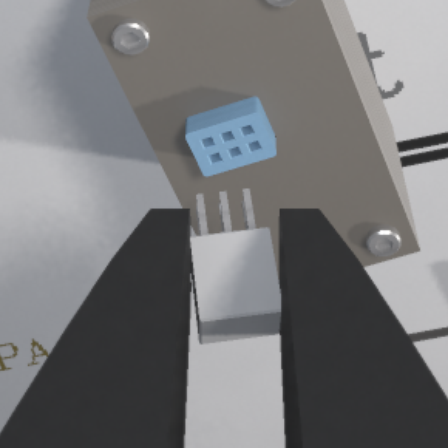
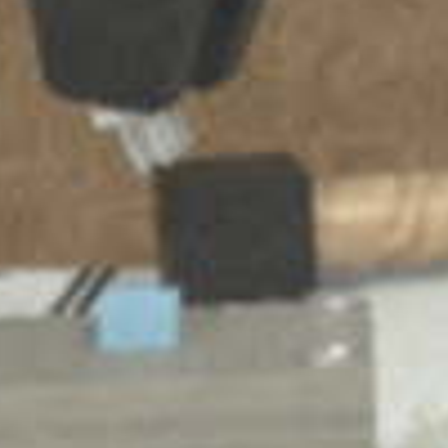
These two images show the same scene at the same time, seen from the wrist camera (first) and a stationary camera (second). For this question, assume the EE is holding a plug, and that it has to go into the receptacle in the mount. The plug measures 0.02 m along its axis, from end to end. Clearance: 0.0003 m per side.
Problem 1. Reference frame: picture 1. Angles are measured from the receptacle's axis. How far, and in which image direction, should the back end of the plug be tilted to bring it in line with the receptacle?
7° to the left
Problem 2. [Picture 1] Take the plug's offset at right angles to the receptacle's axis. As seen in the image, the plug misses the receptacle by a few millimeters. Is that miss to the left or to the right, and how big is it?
To the left, 1.4 mm
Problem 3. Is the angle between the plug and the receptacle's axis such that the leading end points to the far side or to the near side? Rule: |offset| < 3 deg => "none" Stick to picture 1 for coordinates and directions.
near side
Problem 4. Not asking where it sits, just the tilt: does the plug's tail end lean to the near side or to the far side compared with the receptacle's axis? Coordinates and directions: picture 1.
far side
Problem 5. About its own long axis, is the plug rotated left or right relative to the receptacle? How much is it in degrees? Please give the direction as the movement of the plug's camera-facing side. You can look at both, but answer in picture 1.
20 deg right
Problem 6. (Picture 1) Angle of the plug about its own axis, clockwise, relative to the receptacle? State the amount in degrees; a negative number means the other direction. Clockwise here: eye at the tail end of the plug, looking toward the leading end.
+20
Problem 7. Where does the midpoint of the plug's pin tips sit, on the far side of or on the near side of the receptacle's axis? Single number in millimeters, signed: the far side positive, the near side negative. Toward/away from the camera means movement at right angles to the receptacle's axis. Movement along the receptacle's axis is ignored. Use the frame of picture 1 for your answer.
-4.6
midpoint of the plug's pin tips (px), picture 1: [222, 199]
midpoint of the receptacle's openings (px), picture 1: [231, 145]
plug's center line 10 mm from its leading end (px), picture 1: [231, 262]
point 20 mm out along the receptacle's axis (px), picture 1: [231, 230]
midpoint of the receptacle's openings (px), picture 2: [138, 301]
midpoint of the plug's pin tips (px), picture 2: [167, 157]
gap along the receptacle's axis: 18.2 mm
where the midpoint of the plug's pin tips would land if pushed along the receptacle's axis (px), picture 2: [176, 300]
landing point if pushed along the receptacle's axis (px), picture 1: [222, 123]
